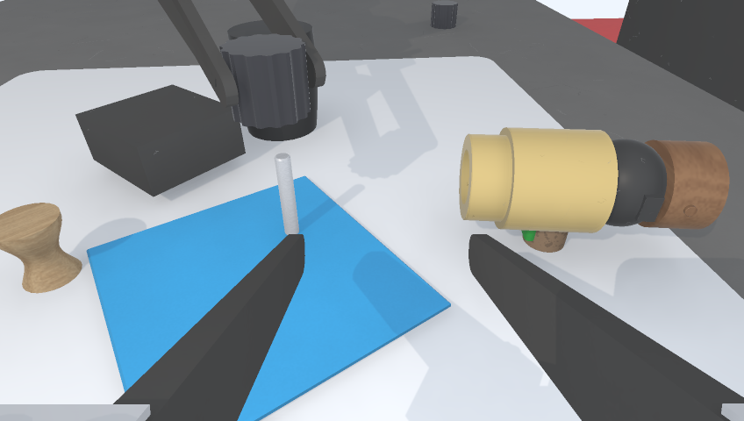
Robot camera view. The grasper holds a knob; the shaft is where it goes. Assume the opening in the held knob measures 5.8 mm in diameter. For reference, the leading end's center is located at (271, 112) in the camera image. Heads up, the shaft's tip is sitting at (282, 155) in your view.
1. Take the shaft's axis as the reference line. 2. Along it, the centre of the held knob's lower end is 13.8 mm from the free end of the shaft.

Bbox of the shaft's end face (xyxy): [275, 152, 288, 159]
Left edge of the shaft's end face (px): (275, 156)
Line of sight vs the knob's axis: 68°
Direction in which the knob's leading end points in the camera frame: [0.00, 0.82, 0.57]
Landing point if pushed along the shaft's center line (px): (277, 149)
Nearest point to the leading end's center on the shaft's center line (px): (277, 118)
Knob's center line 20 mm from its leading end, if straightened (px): (263, 51)
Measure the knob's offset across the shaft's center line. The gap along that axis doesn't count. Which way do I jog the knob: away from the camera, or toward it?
toward
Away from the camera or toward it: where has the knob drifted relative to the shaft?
Away from it
